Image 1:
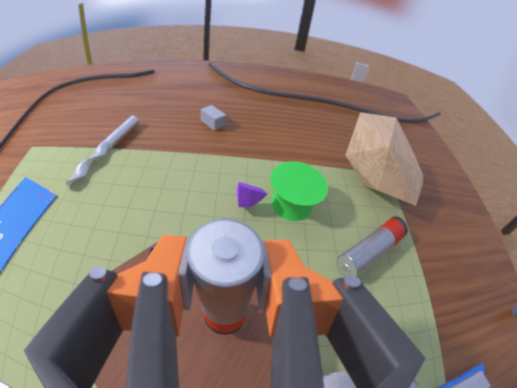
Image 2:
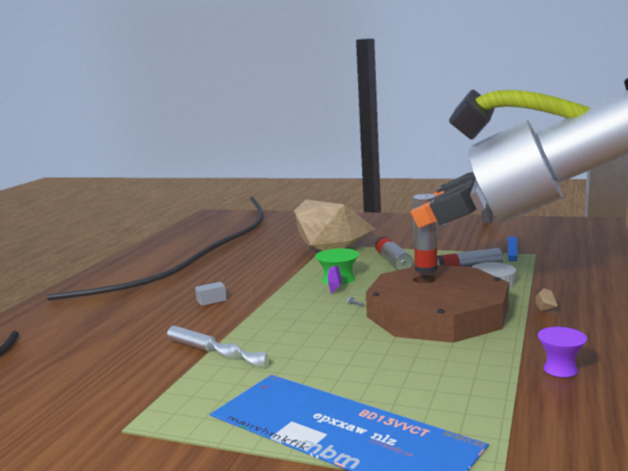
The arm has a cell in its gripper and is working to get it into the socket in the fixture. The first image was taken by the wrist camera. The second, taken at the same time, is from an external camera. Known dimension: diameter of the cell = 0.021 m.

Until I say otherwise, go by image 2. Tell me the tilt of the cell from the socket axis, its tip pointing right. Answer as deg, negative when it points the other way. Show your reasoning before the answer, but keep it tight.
Tip at (426, 269)
50 mm back along its center line: (424, 217)
If it were straight, that would be at (425, 217)
The difference has a component of 0.3 px left
At about 1.12 px/mm, that's 0.3 / 1.12 = 0.3 mm
Its rear end leans asin(0.3 / 50) = 0° that way
Answer: 0
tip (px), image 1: (225, 314)
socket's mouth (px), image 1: (225, 315)
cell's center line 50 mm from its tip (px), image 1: (225, 277)
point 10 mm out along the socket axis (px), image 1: (225, 311)
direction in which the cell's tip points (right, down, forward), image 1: [-0.11, 0.65, 0.75]
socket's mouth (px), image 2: (424, 279)
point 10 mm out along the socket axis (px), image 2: (424, 268)
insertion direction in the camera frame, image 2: [0.06, 0.96, 0.28]
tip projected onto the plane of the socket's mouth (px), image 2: (426, 279)
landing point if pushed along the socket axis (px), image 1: (225, 318)
